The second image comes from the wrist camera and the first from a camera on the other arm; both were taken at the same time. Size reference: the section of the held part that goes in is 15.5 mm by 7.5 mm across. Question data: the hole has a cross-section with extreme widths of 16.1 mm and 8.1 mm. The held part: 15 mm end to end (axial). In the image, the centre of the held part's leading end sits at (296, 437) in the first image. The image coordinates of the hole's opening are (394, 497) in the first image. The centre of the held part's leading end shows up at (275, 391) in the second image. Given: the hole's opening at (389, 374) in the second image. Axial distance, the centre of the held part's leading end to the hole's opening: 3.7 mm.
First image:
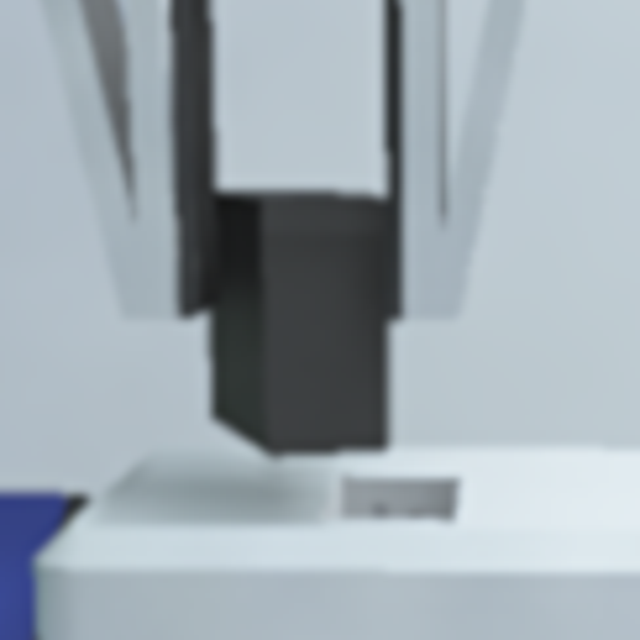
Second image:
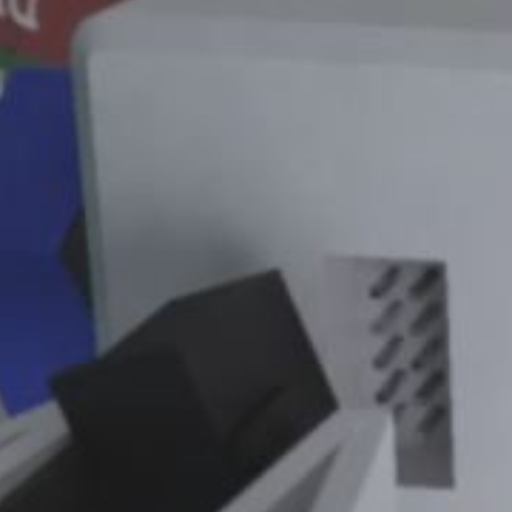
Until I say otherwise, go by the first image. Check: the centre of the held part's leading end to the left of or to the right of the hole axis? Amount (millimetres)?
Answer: 6 mm left
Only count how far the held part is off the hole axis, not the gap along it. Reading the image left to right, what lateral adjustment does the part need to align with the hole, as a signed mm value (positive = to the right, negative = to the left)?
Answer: +6 mm
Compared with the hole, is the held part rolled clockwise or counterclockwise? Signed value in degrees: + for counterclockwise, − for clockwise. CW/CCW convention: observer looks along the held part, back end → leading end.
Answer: +20
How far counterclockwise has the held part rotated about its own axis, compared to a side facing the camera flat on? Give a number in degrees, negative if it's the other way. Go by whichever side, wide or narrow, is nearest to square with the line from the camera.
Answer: +14
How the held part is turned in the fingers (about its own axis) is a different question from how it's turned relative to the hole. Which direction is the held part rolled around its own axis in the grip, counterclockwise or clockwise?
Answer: Counterclockwise
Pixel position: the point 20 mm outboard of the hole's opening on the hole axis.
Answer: (393, 170)
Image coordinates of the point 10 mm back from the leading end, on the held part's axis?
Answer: (293, 274)
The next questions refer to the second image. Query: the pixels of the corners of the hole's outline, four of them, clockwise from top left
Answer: (322, 254), (446, 261), (454, 490), (334, 482)
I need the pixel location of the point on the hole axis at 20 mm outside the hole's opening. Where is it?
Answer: (269, 510)
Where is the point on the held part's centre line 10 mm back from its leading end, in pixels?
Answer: (209, 459)
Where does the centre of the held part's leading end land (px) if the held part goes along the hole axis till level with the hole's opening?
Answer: (297, 369)
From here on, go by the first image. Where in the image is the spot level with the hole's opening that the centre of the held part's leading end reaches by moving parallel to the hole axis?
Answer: (297, 496)
